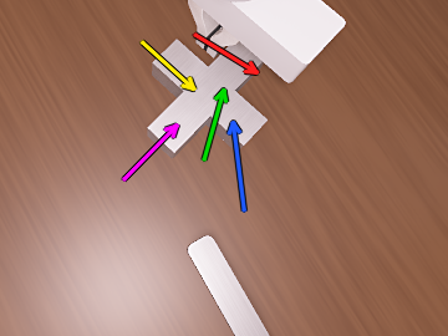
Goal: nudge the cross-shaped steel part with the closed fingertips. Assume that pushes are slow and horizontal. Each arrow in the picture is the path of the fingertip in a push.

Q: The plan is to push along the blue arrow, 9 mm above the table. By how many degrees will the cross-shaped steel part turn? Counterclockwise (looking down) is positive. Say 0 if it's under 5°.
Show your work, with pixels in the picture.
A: The push goes from [244, 210] to [233, 122].
In the picture, it goes mostly up.
The center of mass is at [207, 96].
The push's line passes right of the center of mass.
Pushing up, right of the center of mass, turns it counterclockwise.
Answer: 24
